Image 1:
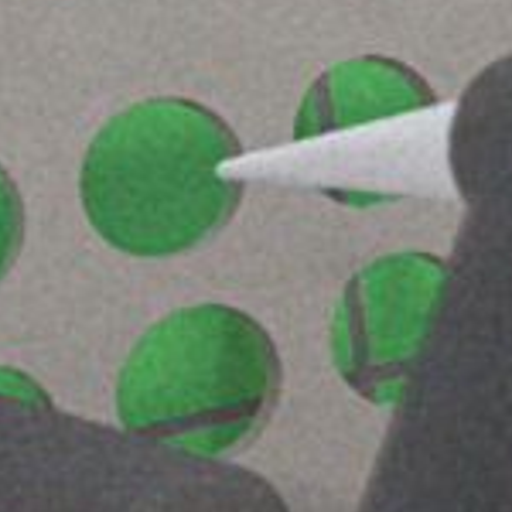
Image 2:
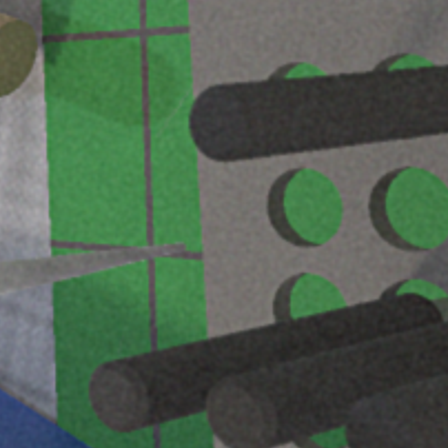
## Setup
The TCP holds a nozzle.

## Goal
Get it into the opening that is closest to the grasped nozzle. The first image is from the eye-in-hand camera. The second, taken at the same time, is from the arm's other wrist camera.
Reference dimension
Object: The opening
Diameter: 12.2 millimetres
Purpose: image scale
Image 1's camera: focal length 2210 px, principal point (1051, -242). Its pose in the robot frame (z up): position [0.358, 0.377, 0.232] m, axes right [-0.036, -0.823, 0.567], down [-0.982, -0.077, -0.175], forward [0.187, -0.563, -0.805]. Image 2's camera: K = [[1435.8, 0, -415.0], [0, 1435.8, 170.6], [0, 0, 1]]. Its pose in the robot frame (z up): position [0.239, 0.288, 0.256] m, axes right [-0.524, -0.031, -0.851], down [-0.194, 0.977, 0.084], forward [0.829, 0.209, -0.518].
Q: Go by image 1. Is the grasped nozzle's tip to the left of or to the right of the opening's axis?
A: left
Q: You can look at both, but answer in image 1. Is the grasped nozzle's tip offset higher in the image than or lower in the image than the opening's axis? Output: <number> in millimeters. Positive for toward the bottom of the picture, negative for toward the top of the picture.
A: 0
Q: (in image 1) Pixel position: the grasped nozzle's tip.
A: (225, 170)
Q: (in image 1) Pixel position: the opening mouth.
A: (164, 177)
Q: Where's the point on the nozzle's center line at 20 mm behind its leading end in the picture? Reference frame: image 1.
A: (318, 162)
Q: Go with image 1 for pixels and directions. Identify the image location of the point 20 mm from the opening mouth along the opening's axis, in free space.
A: (235, 171)
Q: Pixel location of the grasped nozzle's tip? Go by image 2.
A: (182, 246)
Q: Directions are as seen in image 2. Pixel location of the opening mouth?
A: (303, 207)
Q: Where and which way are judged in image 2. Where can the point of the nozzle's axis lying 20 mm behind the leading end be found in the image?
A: (88, 262)
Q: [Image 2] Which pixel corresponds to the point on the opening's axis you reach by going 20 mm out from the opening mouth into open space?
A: (221, 221)
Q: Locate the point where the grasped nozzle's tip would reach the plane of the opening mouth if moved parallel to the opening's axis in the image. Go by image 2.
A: (301, 225)
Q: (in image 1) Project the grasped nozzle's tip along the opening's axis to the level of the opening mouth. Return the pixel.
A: (125, 179)
